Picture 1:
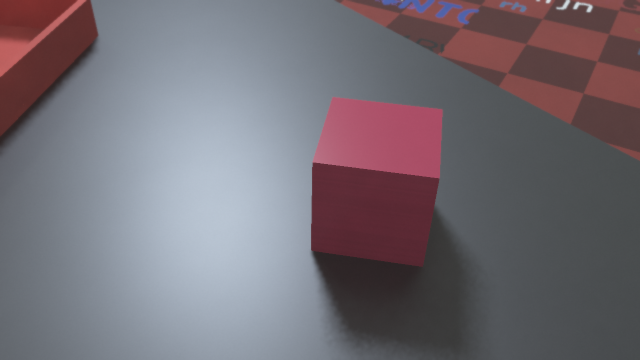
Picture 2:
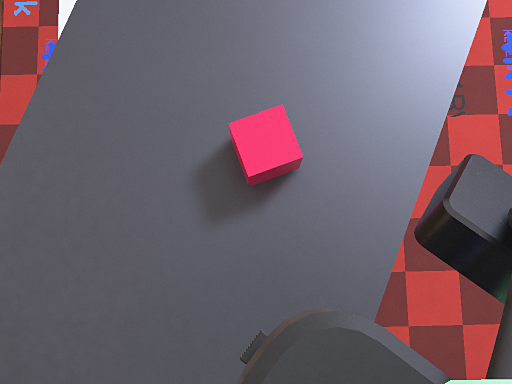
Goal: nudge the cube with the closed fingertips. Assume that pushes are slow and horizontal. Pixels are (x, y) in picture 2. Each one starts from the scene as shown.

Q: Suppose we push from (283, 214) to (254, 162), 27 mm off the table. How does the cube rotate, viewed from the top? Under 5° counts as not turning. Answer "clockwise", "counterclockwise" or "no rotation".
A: clockwise

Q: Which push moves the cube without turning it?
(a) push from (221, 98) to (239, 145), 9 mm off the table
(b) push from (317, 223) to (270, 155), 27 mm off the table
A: (b)

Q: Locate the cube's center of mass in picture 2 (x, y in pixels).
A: (265, 146)

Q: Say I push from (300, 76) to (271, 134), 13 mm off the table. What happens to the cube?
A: It slides along with almost no turn.
